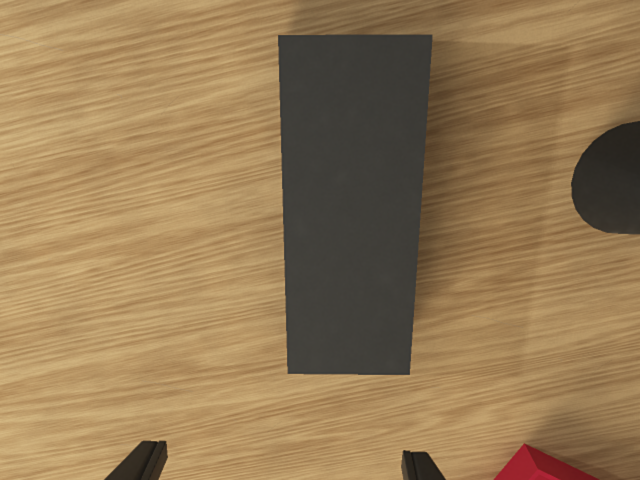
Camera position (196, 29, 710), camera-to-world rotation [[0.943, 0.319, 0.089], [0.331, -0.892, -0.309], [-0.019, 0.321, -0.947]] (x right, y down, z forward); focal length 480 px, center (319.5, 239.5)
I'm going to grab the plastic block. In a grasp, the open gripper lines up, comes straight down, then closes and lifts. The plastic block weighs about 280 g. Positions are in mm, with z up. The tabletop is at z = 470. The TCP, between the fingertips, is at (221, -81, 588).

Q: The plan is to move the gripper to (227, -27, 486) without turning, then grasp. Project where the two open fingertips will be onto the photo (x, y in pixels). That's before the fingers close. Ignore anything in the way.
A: (273, 212) and (426, 218)

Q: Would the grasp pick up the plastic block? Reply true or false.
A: true

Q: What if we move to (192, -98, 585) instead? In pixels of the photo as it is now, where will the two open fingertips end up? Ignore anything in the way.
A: (74, 455) and (299, 464)

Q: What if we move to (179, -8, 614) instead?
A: (13, 219) and (366, 231)
